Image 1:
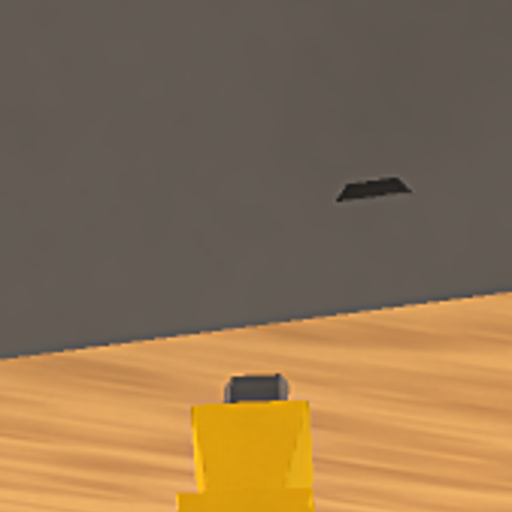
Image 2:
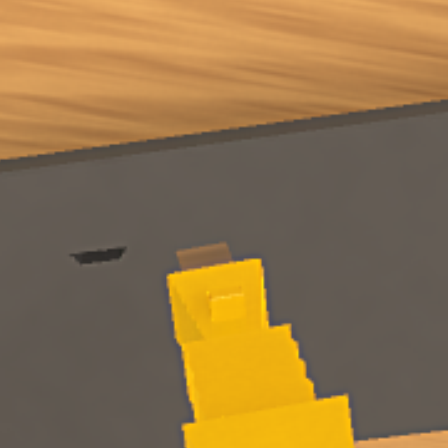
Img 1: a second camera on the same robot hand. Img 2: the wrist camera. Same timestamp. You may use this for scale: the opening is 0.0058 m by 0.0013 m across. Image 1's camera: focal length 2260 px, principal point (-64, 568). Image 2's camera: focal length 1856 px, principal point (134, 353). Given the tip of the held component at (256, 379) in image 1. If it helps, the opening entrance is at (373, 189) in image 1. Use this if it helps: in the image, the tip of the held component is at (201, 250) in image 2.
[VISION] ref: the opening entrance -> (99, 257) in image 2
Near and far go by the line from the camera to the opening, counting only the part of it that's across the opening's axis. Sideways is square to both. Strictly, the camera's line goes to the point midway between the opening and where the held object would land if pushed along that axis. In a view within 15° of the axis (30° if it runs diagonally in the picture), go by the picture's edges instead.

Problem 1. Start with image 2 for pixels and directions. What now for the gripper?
Tilt the held component's back end 8° left, pivoting on its tip. Shift the held component 9.7 mm left and 9.0 mm farther from the camera. Then slide it straight in.
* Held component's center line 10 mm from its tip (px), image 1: (252, 448)
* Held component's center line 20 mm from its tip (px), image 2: (239, 362)
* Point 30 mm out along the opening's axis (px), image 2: (89, 427)
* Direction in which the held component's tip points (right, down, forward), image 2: [-0.12, -0.50, 0.85]
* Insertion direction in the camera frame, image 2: [0.01, -0.53, 0.85]
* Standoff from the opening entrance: 14.5 mm
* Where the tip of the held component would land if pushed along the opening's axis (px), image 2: (198, 177)
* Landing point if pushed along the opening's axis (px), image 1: (236, 294)
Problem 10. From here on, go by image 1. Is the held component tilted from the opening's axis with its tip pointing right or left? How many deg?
8° right
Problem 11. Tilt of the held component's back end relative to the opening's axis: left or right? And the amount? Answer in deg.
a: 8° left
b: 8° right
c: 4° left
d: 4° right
a
